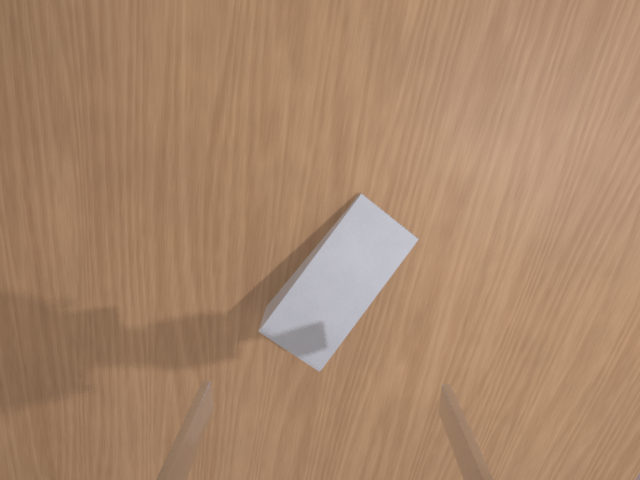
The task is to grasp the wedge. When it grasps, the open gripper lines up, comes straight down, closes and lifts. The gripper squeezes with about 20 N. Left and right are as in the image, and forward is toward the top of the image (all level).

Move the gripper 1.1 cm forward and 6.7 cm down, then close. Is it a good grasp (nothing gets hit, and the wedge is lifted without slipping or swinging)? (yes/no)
no

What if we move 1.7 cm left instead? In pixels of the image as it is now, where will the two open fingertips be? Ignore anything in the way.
[170, 393] and [395, 397]

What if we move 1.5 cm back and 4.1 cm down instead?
[239, 360] and [412, 362]
